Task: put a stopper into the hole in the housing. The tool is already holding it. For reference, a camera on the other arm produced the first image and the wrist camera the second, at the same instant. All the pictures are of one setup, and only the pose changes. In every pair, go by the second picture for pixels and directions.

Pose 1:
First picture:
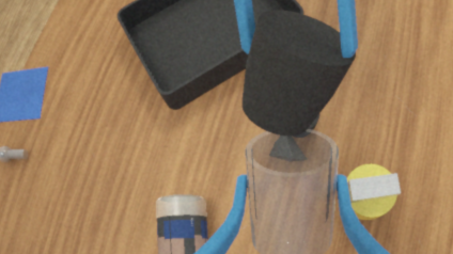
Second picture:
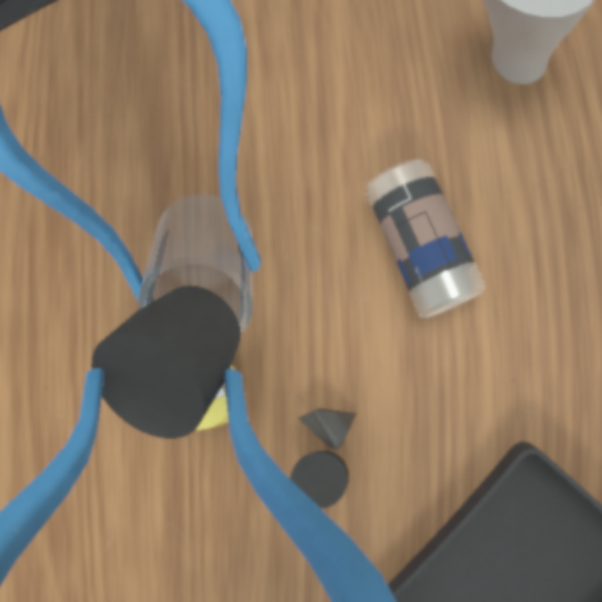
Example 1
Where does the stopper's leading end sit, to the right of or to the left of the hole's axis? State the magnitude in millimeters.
right, 2.0 mm
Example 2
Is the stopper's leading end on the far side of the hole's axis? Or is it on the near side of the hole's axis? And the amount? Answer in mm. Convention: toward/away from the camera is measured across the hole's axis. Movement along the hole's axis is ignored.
near side, 6.7 mm
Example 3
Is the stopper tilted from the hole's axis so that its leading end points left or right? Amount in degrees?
right, 22 degrees
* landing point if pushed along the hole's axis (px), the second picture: (204, 288)
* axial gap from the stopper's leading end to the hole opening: 17.6 mm

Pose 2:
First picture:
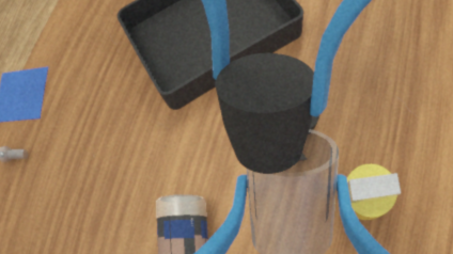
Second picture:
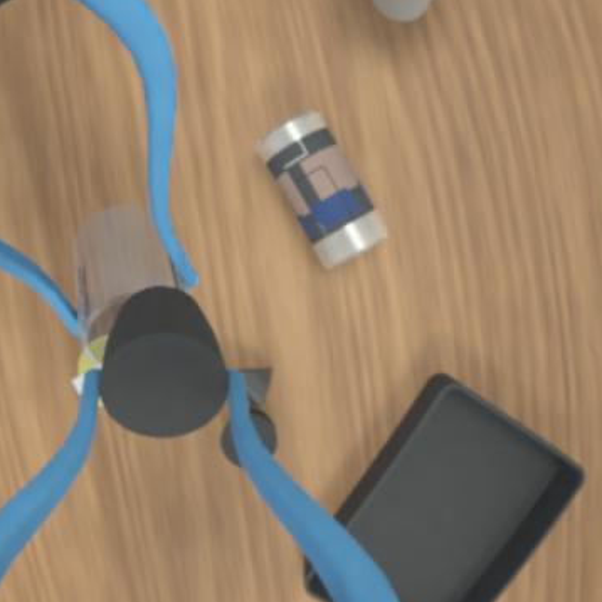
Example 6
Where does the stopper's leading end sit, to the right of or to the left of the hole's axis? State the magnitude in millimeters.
right, 6.3 mm
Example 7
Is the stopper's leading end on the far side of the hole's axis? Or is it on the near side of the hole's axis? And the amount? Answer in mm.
near side, 6.3 mm
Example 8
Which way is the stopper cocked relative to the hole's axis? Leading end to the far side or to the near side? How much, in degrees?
far side, 13 degrees
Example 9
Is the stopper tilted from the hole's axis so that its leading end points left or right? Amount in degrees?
right, 5 degrees
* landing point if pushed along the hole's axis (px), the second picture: (158, 316)
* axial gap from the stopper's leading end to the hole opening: 3.0 mm

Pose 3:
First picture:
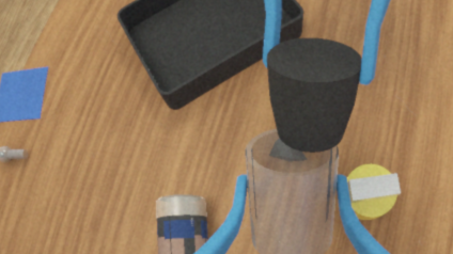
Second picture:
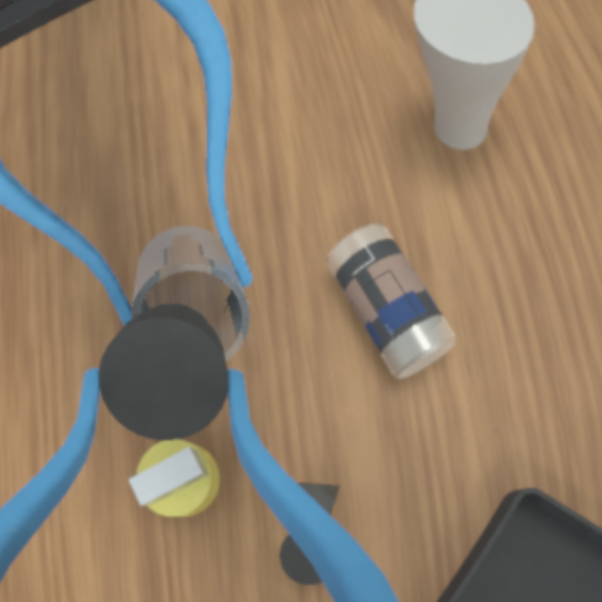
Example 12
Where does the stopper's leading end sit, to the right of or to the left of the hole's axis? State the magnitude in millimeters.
left, 5.3 mm
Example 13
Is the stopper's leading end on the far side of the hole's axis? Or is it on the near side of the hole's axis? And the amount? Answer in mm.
far side, 4.3 mm
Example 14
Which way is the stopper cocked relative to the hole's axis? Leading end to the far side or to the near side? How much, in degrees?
far side, 7 degrees
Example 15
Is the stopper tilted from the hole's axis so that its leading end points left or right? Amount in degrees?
right, 4 degrees
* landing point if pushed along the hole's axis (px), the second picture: (172, 335)
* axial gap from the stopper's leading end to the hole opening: 6.4 mm

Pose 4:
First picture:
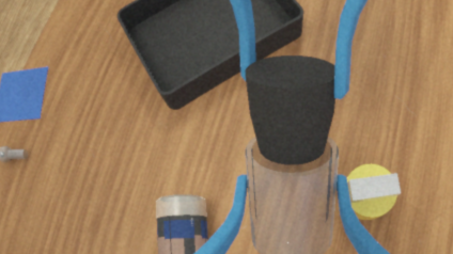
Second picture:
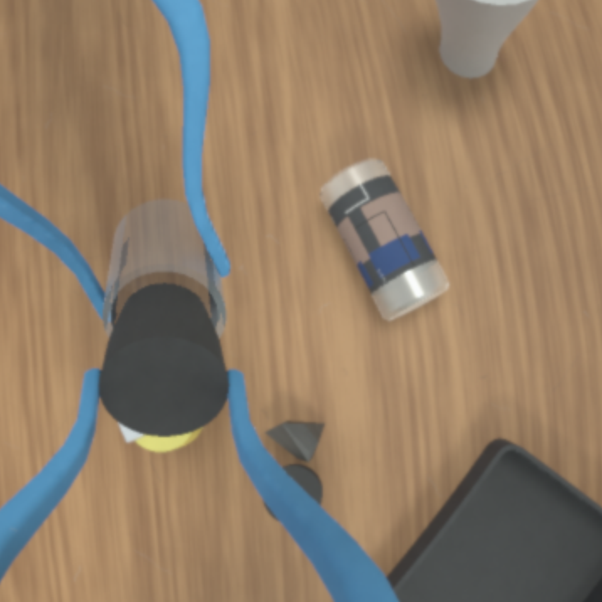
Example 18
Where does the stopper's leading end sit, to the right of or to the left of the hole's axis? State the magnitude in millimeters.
0.0 mm
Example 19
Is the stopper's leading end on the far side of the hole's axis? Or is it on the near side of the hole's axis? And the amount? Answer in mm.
0.0 mm
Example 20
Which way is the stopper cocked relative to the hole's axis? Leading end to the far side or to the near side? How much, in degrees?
0 degrees
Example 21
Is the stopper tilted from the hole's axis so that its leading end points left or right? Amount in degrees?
0 degrees
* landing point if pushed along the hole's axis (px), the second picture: (164, 318)
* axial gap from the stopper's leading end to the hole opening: 1.2 mm

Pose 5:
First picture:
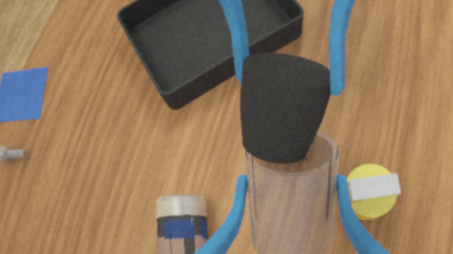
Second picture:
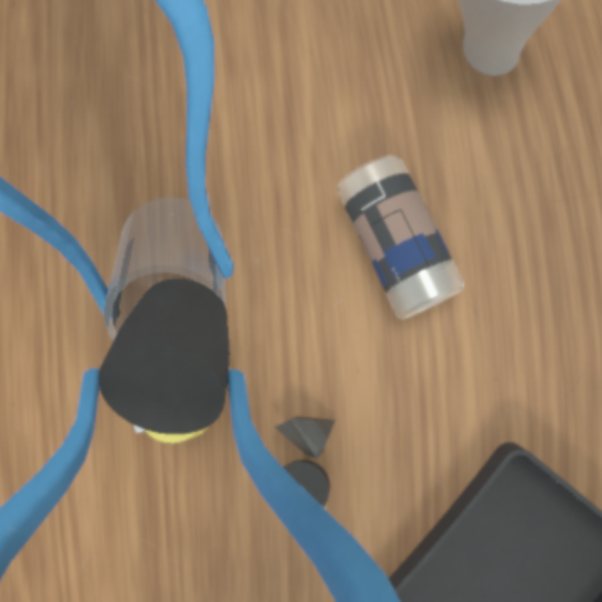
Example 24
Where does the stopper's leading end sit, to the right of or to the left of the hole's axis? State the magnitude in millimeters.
right, 4.9 mm
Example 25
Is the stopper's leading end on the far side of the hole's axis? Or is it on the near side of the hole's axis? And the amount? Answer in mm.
near side, 3.4 mm
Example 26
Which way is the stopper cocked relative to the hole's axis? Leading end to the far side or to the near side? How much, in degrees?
near side, 5 degrees
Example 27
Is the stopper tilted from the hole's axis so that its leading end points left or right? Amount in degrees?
right, 9 degrees
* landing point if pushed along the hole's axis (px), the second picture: (184, 309)
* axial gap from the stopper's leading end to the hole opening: 2.3 mm

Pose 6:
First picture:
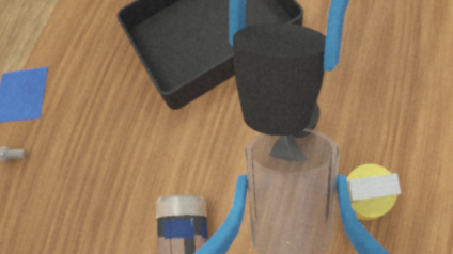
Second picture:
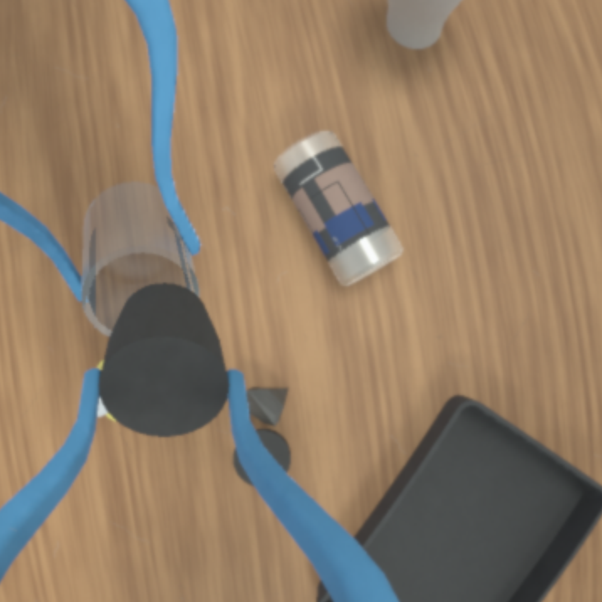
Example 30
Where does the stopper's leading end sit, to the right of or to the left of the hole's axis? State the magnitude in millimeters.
right, 5.6 mm
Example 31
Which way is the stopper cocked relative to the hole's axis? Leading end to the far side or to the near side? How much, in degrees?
far side, 3 degrees
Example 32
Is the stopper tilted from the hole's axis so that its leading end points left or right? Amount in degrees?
right, 5 degrees
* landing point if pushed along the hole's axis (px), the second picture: (160, 295)
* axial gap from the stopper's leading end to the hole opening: 12.0 mm
